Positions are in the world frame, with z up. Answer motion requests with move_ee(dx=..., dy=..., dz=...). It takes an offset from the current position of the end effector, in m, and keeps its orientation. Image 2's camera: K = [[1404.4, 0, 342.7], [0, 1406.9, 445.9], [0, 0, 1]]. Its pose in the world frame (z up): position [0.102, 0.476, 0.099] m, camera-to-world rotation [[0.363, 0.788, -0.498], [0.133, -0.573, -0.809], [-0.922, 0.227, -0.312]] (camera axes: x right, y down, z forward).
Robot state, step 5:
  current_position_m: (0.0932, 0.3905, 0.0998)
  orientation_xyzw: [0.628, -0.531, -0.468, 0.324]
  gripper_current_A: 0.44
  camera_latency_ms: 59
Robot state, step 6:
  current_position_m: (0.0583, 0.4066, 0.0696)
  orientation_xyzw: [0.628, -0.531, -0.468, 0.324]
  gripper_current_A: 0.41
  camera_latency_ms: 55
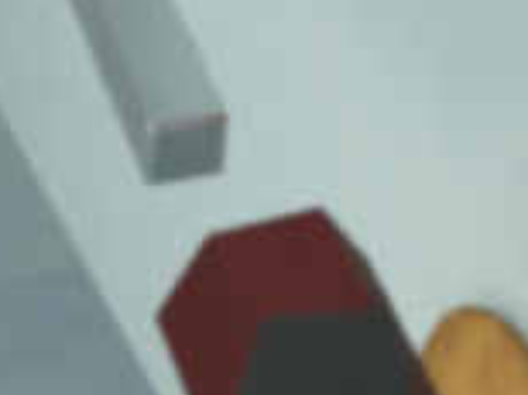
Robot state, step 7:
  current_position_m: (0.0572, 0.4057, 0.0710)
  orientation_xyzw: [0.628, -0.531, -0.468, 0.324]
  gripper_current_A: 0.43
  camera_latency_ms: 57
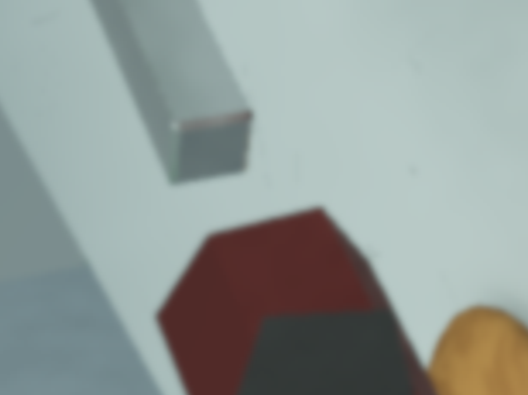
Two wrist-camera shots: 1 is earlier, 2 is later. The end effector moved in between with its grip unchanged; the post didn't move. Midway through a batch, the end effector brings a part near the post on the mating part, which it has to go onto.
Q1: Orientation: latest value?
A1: [0.628, -0.531, -0.468, 0.324]
